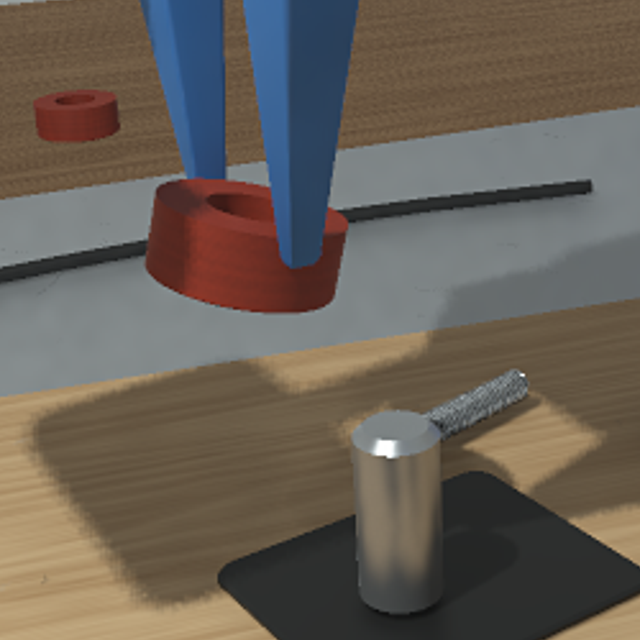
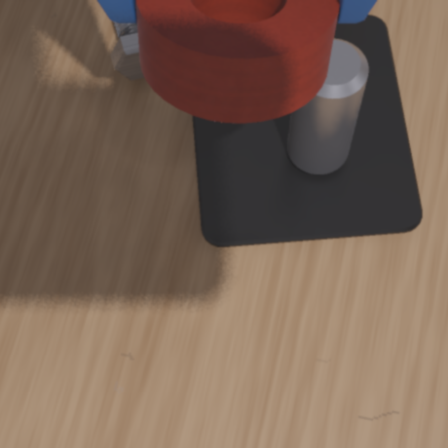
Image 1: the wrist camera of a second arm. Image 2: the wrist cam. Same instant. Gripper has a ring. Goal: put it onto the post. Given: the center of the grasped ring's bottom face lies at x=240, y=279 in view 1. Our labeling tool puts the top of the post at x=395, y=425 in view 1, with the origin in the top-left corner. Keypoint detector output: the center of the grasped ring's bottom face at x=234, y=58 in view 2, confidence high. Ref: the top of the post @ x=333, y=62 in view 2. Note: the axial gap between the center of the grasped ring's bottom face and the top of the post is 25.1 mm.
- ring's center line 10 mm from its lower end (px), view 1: x=249, y=226
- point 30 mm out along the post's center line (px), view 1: x=389, y=268
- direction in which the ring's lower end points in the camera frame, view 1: [-0.20, 0.92, 0.34]
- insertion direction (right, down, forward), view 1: [0.03, 0.91, 0.42]
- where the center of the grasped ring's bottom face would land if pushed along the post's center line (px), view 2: x=234, y=135
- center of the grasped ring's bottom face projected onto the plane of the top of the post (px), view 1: x=251, y=406
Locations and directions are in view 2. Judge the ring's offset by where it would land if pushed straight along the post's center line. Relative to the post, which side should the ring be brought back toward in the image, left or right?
Right
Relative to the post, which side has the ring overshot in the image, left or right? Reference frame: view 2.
Left
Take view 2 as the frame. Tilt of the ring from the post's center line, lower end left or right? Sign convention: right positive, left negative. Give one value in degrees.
-1
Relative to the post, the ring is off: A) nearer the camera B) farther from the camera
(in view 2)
A
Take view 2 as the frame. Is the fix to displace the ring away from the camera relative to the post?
Yes
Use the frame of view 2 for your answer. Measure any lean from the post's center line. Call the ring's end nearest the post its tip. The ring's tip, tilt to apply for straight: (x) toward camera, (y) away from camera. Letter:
y
